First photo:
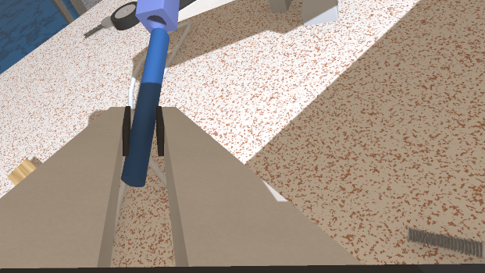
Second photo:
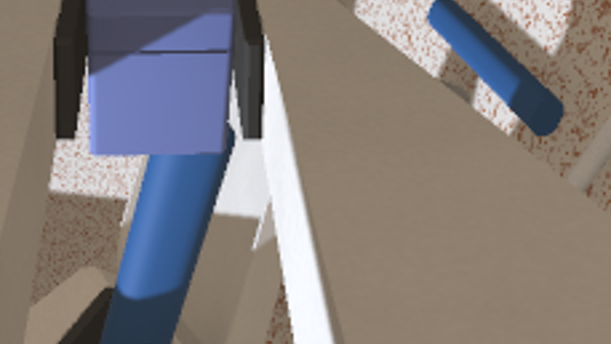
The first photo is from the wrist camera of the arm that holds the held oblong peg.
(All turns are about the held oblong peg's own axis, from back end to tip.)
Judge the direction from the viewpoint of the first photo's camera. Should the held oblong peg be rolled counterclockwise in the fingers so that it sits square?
no
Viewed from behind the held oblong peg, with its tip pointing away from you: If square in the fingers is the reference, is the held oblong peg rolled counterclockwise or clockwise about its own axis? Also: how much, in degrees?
counterclockwise, 26 deg
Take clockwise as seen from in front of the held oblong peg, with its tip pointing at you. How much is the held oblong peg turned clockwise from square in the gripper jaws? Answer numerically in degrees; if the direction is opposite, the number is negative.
26
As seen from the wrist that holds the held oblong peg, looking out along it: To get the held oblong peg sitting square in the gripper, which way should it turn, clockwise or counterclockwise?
clockwise
